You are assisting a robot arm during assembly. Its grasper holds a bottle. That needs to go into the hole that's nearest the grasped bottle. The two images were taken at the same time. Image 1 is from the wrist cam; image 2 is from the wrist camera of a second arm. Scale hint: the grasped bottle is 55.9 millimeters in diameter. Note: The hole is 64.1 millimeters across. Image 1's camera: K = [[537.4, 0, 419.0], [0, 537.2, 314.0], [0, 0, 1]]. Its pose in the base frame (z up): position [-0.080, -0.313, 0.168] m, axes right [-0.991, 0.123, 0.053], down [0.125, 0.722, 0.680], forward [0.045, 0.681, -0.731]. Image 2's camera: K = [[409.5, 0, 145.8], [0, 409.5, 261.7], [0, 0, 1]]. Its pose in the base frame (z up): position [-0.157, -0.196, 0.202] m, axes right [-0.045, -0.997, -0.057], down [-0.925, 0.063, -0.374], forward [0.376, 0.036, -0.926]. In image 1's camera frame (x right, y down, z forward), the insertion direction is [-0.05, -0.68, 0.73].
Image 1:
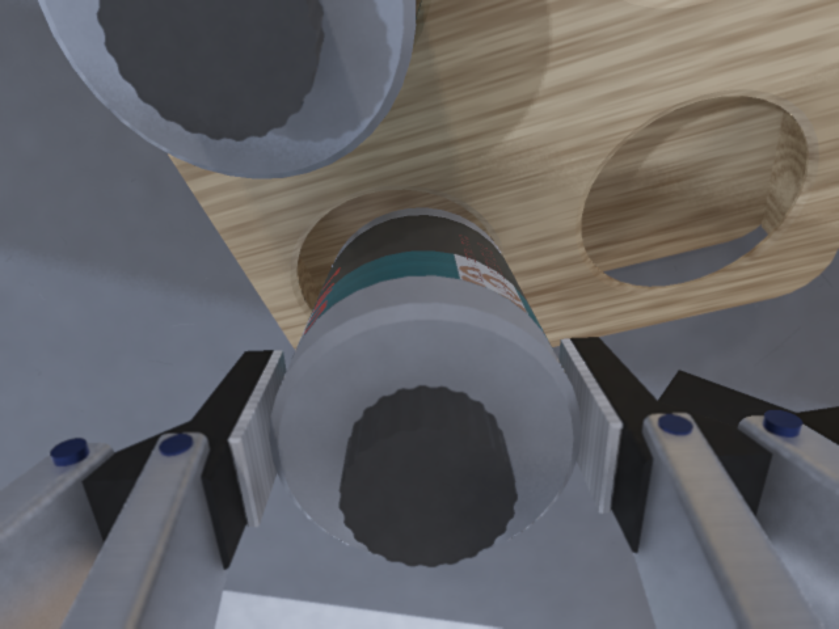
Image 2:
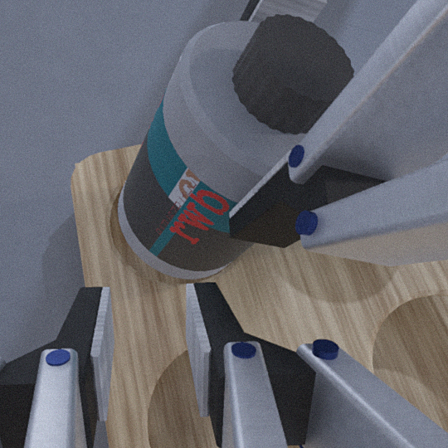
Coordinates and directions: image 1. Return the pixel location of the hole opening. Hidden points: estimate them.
(399, 281)

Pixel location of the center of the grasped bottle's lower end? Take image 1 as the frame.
(419, 297)

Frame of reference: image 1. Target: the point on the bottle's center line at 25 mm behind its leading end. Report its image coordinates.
(421, 332)

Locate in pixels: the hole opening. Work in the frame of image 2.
(178, 217)

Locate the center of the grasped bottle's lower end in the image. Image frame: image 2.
(179, 219)

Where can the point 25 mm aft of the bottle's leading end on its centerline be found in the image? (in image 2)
(203, 189)

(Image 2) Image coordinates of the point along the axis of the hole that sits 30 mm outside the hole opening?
(180, 180)

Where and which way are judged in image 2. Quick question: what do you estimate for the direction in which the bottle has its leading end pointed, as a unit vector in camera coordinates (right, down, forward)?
[-0.28, 0.37, 0.89]

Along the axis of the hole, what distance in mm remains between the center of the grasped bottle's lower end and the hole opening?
8.9 mm

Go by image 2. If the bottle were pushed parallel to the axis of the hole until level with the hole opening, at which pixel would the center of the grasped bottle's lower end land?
(179, 229)

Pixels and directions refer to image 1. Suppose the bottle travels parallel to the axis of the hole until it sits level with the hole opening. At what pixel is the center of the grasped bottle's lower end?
(418, 279)

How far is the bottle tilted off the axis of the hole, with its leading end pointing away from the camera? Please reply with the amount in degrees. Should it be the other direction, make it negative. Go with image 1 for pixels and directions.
20

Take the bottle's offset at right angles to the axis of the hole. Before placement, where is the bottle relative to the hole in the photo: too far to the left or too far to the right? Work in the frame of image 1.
It's too far to the right.

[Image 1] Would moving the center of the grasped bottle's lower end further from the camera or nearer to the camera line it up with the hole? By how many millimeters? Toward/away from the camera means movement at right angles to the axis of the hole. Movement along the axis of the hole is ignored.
0.4 mm further

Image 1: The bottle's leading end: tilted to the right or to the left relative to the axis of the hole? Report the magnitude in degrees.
1 degree right

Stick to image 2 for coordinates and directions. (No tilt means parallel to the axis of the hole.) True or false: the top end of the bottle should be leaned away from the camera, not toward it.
False

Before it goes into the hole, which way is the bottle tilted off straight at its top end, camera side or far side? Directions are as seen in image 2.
Far side
